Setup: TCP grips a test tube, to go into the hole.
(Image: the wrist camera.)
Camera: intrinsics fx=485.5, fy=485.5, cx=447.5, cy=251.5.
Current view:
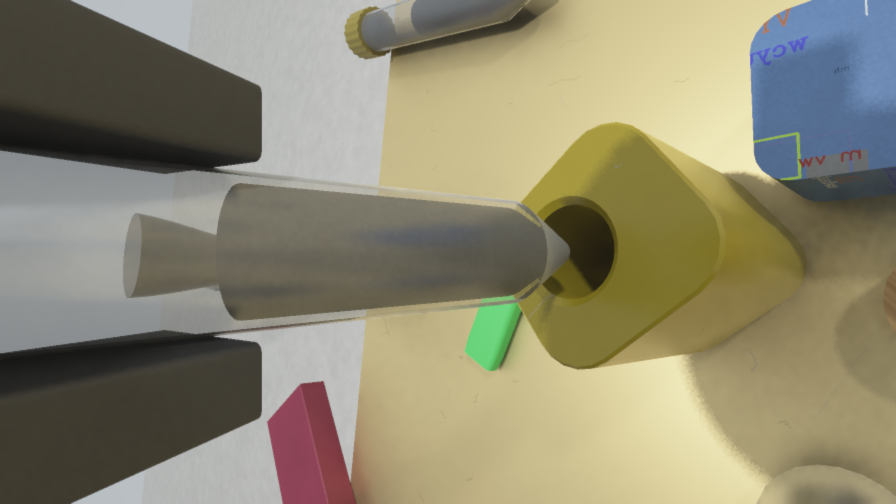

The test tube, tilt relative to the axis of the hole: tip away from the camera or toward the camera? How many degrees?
0°
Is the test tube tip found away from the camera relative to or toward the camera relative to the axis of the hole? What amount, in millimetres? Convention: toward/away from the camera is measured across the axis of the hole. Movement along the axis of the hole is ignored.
0.0 mm
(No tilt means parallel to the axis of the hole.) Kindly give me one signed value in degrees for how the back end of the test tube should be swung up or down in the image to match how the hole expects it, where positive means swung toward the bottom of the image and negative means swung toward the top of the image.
-5°
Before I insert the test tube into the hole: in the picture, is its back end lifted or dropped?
Dropped
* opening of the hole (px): (566, 251)
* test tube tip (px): (560, 251)
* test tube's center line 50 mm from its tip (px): (351, 251)
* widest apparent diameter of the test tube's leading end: 23 px
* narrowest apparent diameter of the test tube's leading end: 19 px
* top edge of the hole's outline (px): (573, 203)
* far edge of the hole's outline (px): (528, 245)
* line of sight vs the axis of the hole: 34°
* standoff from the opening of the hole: 2.2 mm
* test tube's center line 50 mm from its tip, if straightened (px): (355, 223)
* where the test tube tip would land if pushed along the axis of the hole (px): (566, 252)
